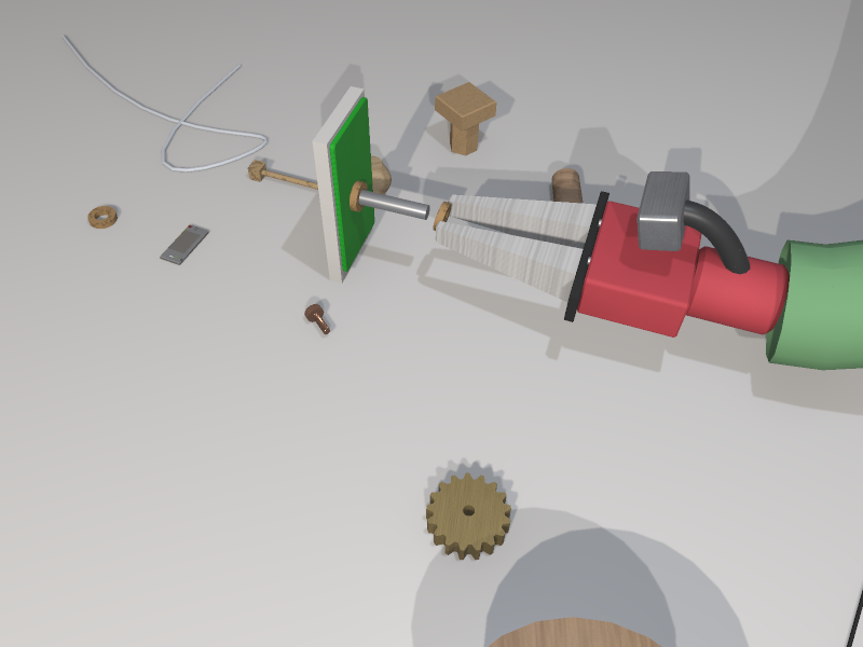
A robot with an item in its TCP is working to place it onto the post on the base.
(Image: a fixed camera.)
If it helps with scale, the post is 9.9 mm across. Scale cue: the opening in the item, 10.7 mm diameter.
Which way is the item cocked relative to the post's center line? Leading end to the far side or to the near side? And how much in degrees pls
4° to the near side
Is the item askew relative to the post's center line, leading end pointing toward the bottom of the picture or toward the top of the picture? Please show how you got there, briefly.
Leading end at x=438, y=215
10 mm back along its center line: x=453, y=221
If it were straight, that would be at x=453, y=219
The difference has a component of 2.2 px toward the bottom of the picture
At about 1.57 px/mm, that's 2.2 / 1.57 = 1.4 mm
Its rear end leans asin(1.4 / 10) = 8° that way, so its leading end points toward the top of the picture
=> Up
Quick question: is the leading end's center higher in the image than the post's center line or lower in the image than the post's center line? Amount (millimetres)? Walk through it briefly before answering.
Leading end at x=438, y=215, post at x=427, y=212
Gap along the axis ≈ 7.6 mm
Pushed straight on, it lands at x=427, y=213
Its miss has a component of 0.4 px toward the bottom of the picture
Scale that way ≈ 1.56 px/mm
Offset = 0.4 / 1.56 = 0.3 mm
=> 0.3 mm lower
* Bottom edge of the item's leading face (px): x=433, y=230
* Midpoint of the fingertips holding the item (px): x=442, y=217
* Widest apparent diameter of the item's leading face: 31 px
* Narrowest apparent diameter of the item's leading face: 4 px
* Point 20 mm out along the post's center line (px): x=457, y=219
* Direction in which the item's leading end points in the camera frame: [-0.92, -0.37, 0.10]
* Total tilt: 9°
